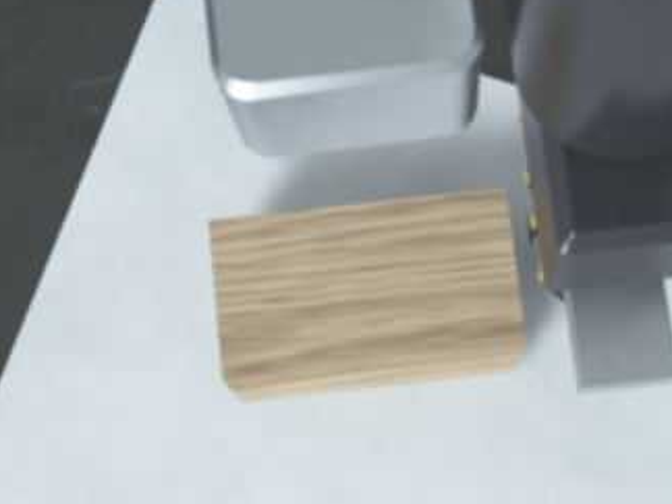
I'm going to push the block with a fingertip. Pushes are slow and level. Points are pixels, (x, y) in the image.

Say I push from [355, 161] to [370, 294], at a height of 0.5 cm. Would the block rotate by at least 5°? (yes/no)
no
